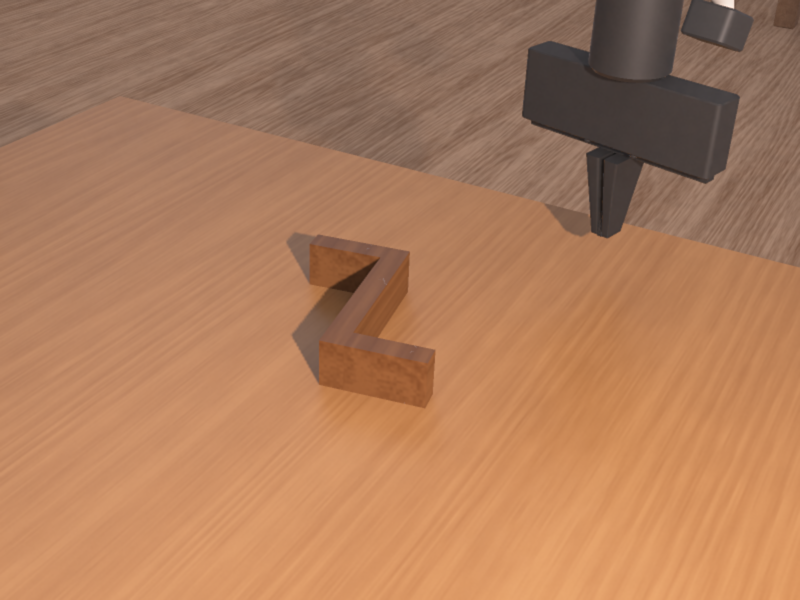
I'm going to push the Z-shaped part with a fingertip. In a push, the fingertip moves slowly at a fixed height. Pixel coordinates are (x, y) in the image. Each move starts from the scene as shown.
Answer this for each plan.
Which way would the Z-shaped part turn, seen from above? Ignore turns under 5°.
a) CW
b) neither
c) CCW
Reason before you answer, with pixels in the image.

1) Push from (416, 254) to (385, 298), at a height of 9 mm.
Center of mass: (367, 314)
Looking along the push, its line passes 1 mm left of the center of mass.
That leaves almost no lever to turn it.
Answer: b

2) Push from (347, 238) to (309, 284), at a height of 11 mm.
Center of mass: (367, 314)
Looking along the push, its line passes 46 mm right of the center of mass.
Pushing on the right turns it counterclockwise.
Answer: c
